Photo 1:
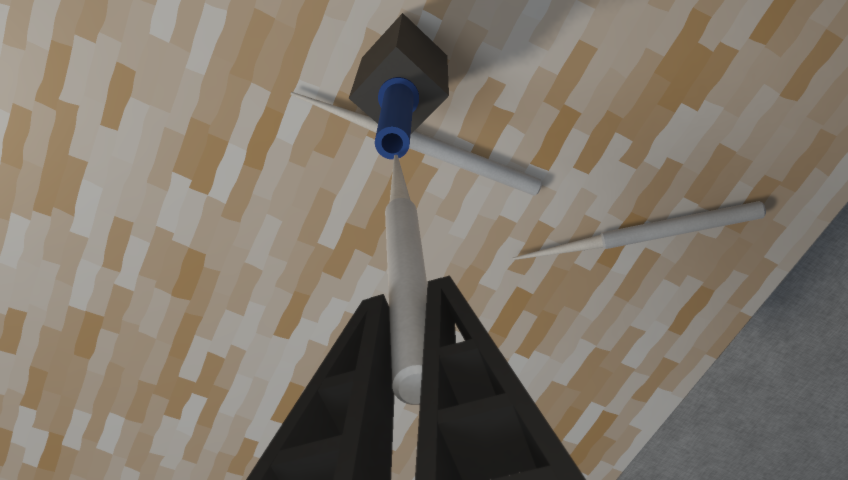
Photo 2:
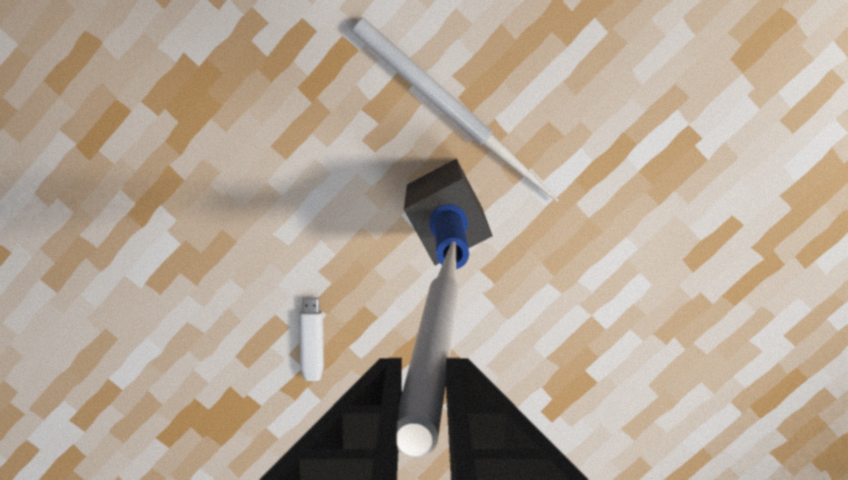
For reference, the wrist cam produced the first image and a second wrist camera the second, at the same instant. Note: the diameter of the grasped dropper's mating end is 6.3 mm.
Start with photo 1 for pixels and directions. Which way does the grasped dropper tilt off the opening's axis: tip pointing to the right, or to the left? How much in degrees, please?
4° left

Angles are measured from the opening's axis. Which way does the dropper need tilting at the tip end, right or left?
Right

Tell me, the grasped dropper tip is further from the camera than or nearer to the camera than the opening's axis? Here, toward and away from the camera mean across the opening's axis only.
further

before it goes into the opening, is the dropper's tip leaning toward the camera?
no

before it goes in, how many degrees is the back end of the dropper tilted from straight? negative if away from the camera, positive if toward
+4°

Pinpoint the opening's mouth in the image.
[392, 143]

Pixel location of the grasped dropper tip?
[395, 156]

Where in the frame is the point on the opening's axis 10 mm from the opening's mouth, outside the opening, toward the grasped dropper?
[390, 155]

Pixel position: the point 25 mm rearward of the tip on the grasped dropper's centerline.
[398, 185]

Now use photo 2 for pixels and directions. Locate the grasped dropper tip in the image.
[453, 243]

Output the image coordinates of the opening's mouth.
[452, 254]

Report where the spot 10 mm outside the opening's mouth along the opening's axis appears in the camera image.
[454, 262]

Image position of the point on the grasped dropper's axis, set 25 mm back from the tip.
[448, 267]

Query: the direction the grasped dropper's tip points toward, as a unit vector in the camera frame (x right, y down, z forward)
[0.10, -0.28, 0.96]

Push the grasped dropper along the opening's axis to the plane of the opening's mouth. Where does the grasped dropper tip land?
[453, 242]

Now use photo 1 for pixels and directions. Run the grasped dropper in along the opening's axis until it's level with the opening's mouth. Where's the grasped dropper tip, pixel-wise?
[396, 154]
